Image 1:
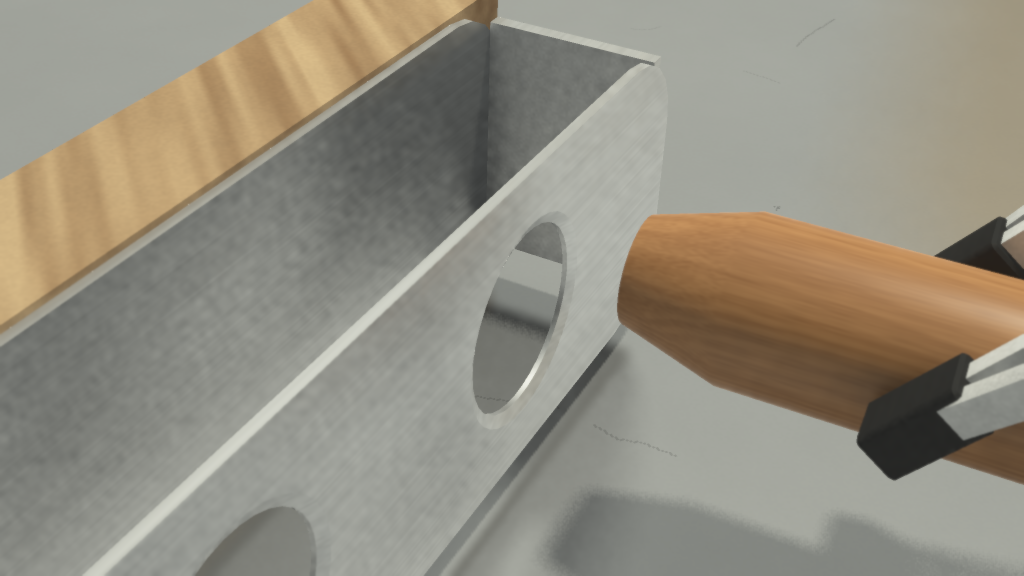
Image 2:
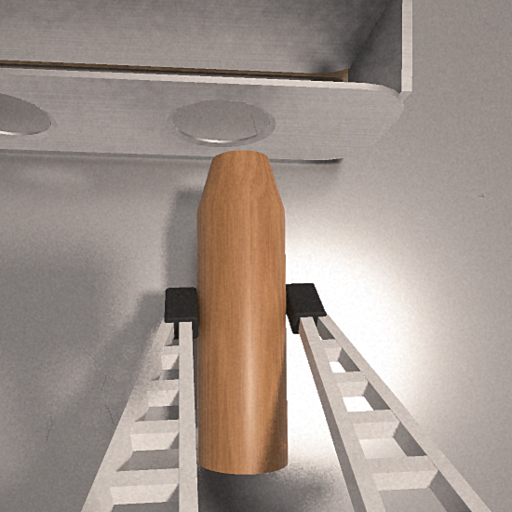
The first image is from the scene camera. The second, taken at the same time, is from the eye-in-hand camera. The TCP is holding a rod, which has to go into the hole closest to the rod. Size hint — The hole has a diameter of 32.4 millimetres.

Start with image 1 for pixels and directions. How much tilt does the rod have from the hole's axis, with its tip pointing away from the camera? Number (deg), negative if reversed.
-1

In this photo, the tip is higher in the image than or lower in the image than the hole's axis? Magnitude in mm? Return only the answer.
higher, 13 mm

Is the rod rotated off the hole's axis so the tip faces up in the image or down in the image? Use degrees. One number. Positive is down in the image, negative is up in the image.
1

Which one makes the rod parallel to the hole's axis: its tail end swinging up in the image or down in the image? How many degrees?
down, 1°

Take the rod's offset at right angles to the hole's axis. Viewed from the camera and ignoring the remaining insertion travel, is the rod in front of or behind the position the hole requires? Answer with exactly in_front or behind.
in_front

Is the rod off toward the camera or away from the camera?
toward the camera
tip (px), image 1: (639, 269)
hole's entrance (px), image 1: (527, 321)
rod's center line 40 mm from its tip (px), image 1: (902, 346)
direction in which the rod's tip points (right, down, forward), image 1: [-0.90, -0.28, 0.35]
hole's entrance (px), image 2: (220, 126)
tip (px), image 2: (240, 160)
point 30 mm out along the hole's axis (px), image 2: (218, 215)
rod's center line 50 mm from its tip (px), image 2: (241, 323)
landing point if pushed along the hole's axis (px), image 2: (241, 110)
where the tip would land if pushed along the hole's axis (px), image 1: (546, 240)

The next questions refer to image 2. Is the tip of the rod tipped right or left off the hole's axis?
left

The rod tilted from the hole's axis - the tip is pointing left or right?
left
